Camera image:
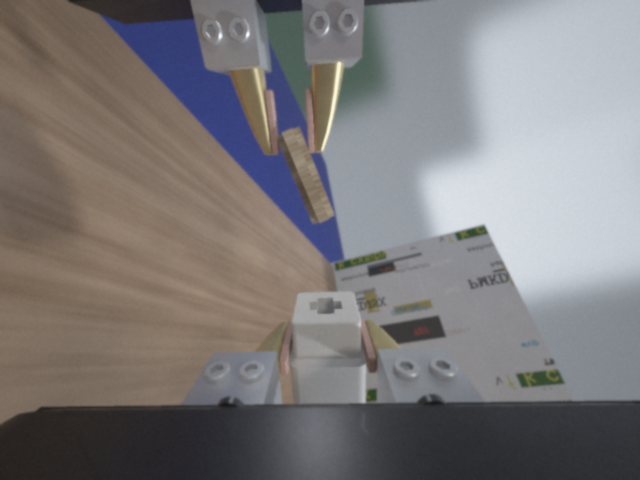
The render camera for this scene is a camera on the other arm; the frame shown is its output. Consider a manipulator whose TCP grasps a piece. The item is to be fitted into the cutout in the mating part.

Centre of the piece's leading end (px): (323, 218)
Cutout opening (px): (325, 305)
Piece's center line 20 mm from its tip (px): (304, 173)
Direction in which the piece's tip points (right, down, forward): [0.39, 0.89, 0.25]
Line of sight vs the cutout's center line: 61.5 deg
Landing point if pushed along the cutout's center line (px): (325, 274)
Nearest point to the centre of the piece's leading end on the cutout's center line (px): (322, 232)
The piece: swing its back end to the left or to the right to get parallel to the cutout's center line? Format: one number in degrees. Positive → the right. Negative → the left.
20.0
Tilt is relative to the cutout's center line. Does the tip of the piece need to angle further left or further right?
Further left
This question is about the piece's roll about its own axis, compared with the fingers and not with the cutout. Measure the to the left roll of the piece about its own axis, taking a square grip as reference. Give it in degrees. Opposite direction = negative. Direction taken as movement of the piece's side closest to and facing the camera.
-3.5
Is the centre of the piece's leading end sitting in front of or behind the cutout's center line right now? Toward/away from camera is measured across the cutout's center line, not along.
Behind
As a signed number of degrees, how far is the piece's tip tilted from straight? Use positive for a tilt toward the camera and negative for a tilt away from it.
-1.8°
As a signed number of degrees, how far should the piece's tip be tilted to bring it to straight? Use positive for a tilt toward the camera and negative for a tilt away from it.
+1.8°
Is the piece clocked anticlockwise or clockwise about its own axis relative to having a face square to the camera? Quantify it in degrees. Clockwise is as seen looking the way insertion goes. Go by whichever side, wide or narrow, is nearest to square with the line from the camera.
Anticlockwise, 0.1 deg
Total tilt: 20.1 deg
